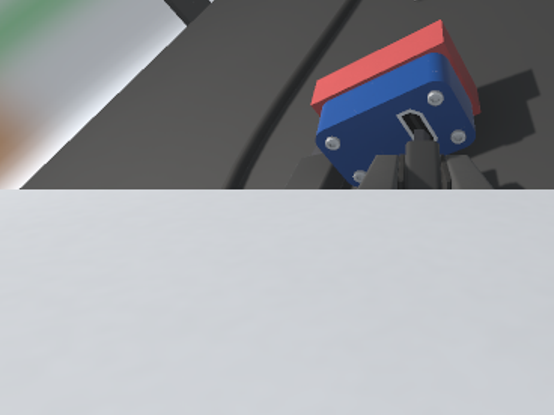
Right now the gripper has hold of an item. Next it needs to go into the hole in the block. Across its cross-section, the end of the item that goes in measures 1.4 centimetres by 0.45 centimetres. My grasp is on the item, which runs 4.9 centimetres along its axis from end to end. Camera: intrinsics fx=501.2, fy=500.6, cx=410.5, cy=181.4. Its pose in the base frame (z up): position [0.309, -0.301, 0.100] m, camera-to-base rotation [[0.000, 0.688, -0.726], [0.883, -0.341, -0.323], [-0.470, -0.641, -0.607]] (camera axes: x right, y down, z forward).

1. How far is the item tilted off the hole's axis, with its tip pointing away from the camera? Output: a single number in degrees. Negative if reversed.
+1
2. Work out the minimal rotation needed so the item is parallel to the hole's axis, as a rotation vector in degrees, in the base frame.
[0, 1, 0]
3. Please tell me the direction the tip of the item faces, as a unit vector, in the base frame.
[-1.00, 0.00, -0.02]
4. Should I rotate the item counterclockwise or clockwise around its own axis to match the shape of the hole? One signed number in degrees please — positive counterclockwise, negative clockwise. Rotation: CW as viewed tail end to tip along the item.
+28
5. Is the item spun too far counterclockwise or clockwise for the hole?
Clockwise
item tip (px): (421, 148)
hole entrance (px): (419, 130)
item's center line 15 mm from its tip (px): (422, 182)
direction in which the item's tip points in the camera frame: [0.01, -0.68, 0.74]
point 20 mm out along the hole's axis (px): (420, 173)
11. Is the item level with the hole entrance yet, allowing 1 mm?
no
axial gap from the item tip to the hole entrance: 9.6 mm
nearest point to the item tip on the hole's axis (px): (419, 149)
